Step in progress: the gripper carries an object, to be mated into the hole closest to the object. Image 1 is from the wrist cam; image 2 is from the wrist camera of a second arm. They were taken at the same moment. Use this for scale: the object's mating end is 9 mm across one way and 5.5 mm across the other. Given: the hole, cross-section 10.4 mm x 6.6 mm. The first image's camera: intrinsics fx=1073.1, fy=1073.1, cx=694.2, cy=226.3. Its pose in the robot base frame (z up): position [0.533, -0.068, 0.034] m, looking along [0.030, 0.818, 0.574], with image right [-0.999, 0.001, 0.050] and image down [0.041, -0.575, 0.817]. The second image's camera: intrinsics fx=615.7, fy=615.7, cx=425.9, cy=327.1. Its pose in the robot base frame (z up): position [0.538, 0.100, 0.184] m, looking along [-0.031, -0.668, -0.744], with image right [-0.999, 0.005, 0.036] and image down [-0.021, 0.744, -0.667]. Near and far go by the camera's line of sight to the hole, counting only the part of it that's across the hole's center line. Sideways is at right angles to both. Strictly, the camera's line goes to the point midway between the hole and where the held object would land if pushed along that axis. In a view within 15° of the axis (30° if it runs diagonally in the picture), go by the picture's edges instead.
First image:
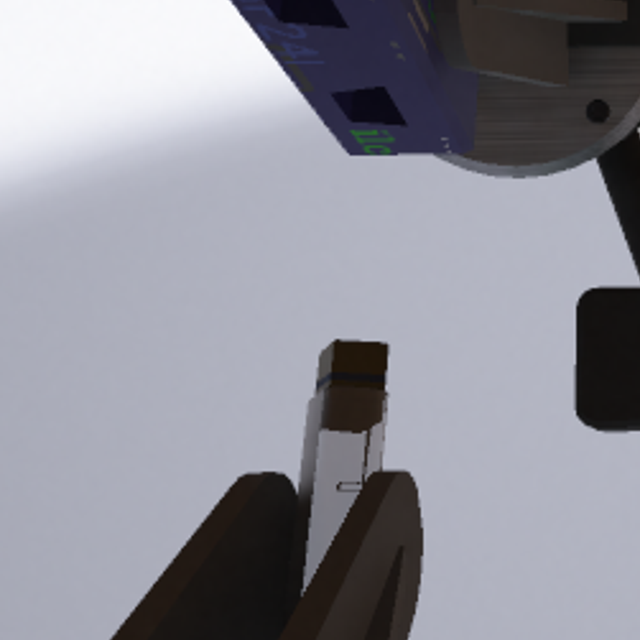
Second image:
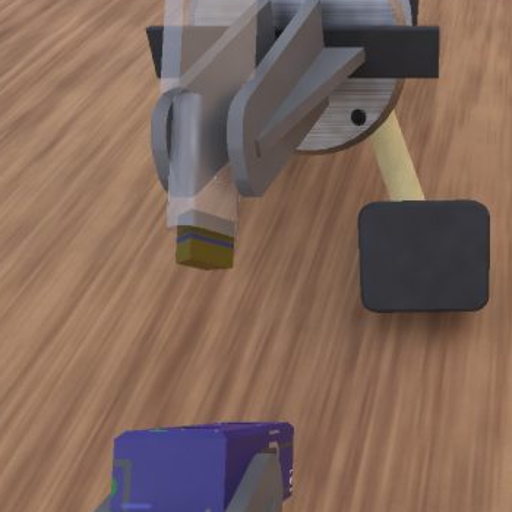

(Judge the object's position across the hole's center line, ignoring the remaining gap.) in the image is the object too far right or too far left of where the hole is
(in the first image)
too far right
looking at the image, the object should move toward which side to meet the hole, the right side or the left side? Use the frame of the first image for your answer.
the left side
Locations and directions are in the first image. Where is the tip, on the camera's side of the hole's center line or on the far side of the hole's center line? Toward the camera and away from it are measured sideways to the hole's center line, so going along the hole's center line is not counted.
Far side
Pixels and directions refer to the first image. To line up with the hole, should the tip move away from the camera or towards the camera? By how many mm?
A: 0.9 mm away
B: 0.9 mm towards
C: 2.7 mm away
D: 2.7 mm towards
D
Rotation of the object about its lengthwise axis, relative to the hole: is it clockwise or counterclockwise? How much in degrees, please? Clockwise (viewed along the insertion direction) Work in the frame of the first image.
Clockwise, 32 degrees
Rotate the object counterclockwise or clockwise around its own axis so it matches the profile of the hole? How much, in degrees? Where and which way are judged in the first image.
Counterclockwise, 32 degrees
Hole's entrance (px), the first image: (368, 107)
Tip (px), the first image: (352, 348)
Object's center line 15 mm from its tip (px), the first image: (338, 488)
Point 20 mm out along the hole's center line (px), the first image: (351, 272)
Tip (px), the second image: (201, 265)
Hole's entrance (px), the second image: (200, 427)
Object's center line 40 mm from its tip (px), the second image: (211, 48)
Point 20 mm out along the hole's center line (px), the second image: (205, 312)
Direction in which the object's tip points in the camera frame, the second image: [0.00, 0.99, -0.12]
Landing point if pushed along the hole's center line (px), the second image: (194, 428)
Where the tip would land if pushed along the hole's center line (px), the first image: (375, 118)
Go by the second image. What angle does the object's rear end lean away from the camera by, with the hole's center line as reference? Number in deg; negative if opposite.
0
